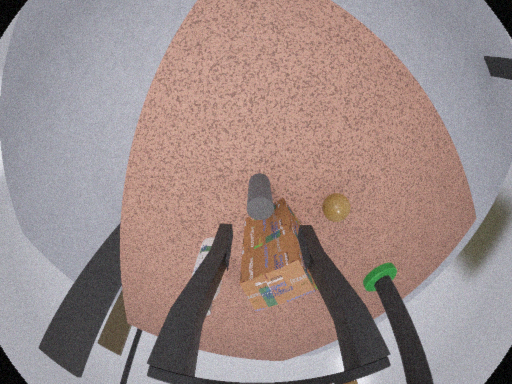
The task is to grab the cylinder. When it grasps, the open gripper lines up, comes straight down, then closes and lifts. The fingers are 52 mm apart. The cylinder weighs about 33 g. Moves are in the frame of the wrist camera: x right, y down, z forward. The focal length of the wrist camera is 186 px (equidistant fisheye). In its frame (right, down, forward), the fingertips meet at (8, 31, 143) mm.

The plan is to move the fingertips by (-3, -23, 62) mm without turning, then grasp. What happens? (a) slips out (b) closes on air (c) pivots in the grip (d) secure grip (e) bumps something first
d

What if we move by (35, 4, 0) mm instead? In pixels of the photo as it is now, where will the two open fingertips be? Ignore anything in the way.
(277, 235) and (338, 234)

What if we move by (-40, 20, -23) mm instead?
(175, 260) and (246, 266)
